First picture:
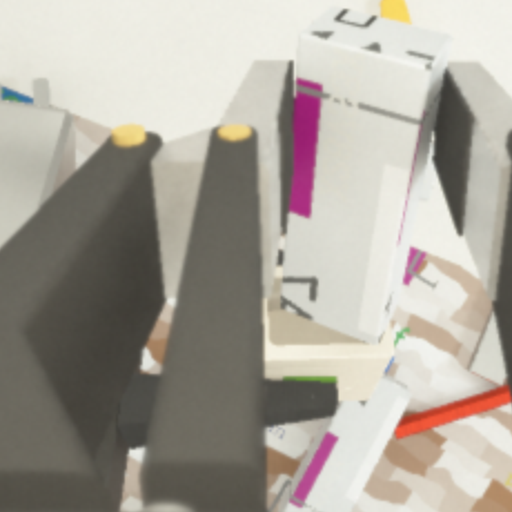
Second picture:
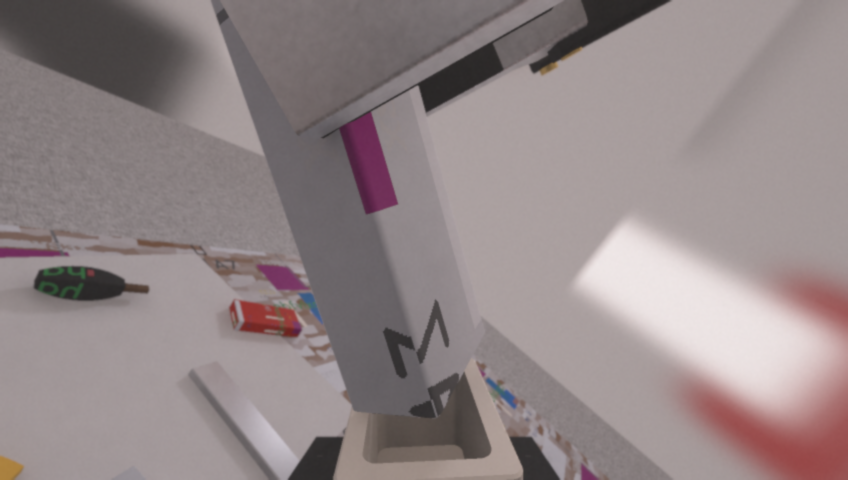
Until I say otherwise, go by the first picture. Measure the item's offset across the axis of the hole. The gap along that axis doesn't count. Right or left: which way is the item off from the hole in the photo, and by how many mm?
Right, 4.0 mm

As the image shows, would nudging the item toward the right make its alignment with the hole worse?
Yes

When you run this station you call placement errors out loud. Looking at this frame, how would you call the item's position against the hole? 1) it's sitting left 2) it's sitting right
2

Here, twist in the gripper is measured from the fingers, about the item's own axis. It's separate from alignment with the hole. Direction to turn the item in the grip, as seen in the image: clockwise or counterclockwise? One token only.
counterclockwise

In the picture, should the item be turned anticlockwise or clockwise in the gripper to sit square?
anticlockwise

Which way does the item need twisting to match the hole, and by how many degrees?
Counterclockwise, 30°

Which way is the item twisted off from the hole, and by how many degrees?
Clockwise, 30°

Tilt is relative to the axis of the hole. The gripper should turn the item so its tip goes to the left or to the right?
So the tip goes to the left.

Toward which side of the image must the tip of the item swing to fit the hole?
Left

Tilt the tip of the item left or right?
Left

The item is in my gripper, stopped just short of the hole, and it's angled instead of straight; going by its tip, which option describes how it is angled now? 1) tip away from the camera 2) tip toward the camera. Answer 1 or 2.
2
